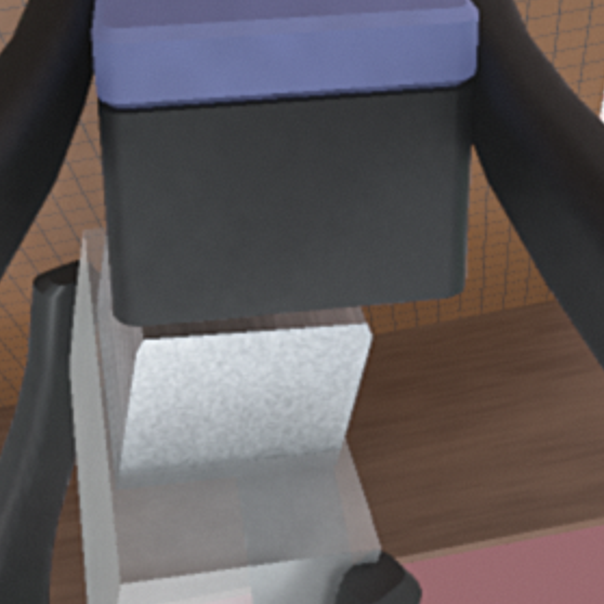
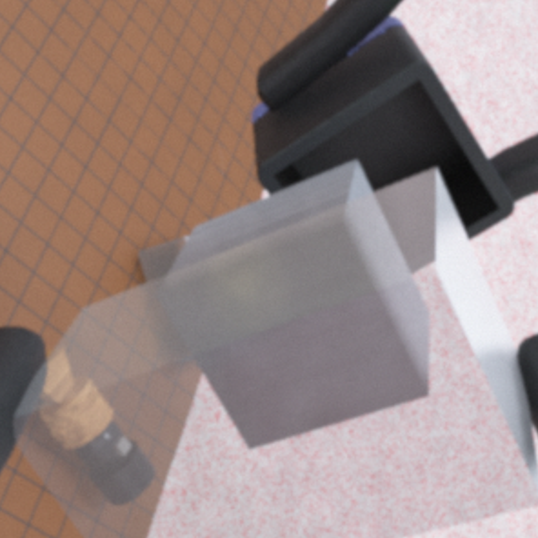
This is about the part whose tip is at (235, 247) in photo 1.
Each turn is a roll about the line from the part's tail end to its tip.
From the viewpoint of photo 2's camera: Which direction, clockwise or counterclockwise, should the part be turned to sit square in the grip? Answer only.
clockwise

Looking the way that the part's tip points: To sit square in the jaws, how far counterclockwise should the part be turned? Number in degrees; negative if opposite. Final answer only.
-27.0

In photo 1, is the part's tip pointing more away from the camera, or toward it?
toward
